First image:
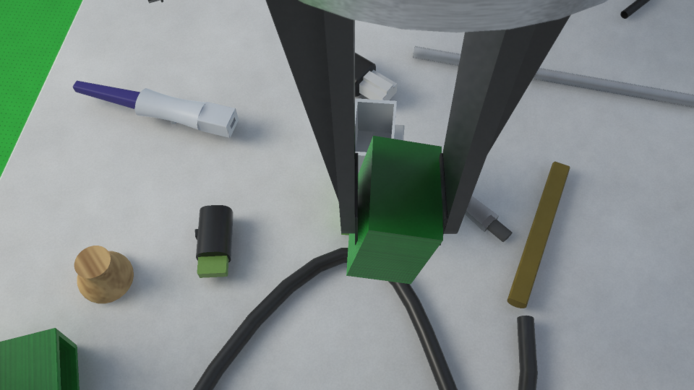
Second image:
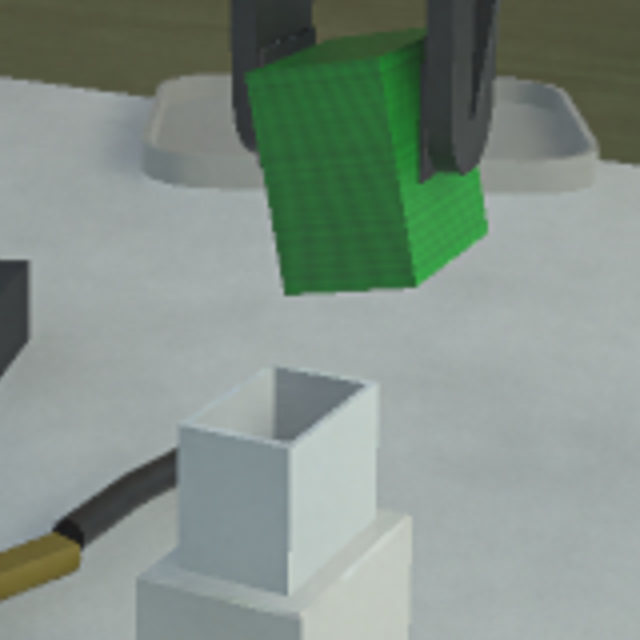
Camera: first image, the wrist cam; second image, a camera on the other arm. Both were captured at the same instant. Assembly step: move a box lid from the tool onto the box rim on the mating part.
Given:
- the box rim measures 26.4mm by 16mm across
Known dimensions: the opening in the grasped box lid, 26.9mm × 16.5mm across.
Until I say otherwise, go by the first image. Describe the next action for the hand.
Swing the box lid's top 11.9° to the left, pivoting on its leading end. Roll it 2.3° clockwise, as seen from its top. Shift the box lid 4 mm to the left and 48 mm away from the viewer. Then guide it straight on.
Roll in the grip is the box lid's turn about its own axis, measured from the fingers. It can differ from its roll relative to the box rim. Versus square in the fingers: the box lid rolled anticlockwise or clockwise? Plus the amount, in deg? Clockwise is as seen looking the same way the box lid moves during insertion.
Clockwise, 2.9°
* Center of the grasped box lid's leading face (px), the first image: (380, 236)
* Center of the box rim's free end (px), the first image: (373, 127)
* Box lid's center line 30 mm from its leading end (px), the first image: (403, 192)
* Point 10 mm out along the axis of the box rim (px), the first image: (373, 110)
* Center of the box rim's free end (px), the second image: (281, 402)
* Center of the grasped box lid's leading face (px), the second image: (389, 264)
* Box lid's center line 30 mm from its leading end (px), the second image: (357, 72)
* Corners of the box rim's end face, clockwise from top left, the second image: (178, 424), (273, 361), (378, 382), (290, 448)
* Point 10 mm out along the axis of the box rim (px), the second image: (282, 330)
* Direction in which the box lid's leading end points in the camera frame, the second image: [0.17, 0.98, 0.13]
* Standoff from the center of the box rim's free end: 5 mm
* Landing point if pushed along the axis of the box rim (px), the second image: (389, 294)
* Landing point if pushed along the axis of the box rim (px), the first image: (380, 242)
